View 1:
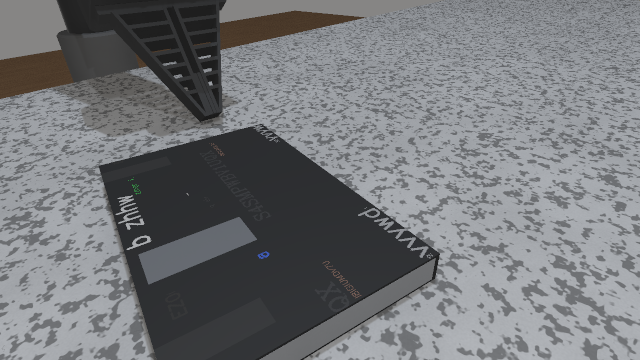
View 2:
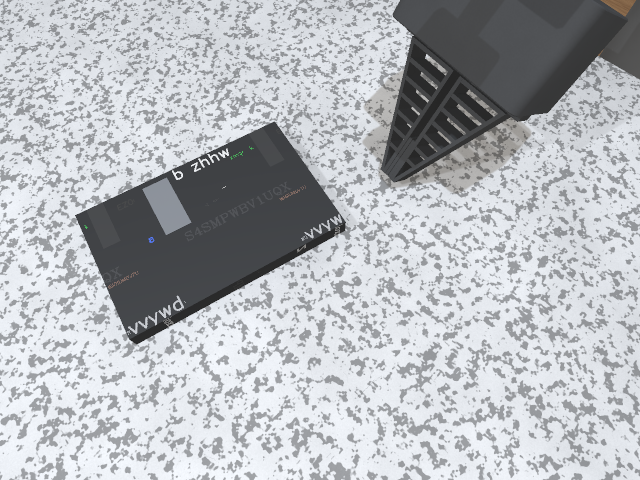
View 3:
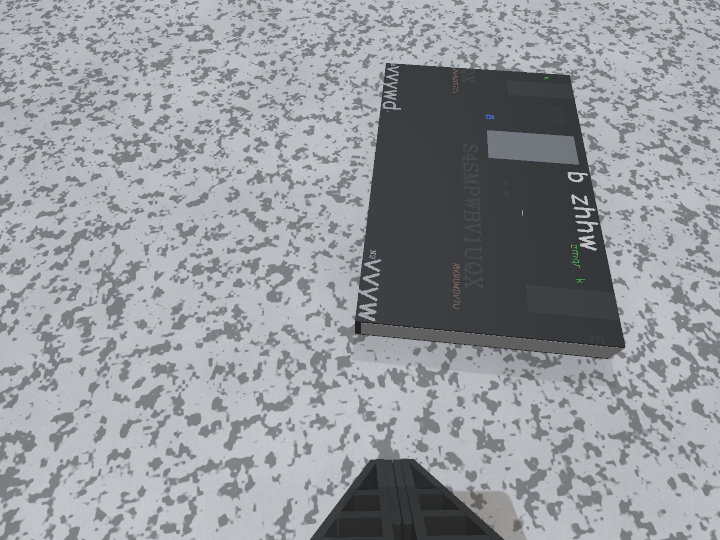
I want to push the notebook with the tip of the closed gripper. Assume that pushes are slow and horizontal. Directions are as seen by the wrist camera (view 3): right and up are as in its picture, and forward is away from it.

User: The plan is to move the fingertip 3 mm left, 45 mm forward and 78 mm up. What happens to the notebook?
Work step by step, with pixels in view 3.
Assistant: The push goes from (392, 481) to (377, 240).
In view 3, it goes mostly up.
The center of mass is at (478, 185).
The push's line passes left of the center of mass.
Pushing up, left of the center of mass, turns it clockwise.
Answer: It slides, and turns clockwise by about 15° (seen from above).
